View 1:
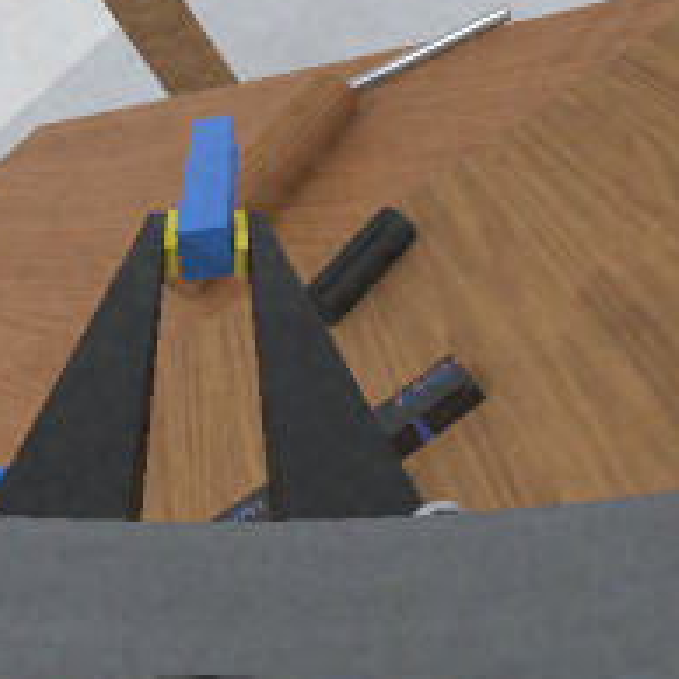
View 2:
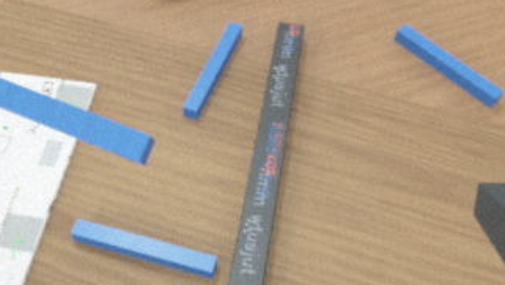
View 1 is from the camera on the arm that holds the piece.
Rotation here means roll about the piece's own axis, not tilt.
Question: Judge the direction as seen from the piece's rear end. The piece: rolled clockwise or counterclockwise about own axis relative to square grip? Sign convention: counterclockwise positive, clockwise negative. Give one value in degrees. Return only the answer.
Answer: 10
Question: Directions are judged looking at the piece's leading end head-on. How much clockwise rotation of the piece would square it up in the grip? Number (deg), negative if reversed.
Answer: -10
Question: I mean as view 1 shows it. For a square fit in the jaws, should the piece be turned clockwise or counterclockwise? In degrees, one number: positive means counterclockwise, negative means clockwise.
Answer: -10
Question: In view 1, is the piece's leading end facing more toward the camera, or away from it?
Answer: away
